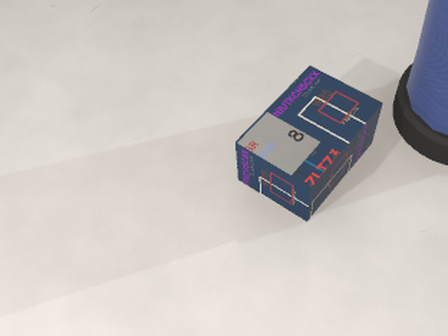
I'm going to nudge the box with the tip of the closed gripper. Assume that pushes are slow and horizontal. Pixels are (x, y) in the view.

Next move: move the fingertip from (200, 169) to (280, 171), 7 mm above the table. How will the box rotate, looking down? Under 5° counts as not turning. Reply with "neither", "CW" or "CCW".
CCW
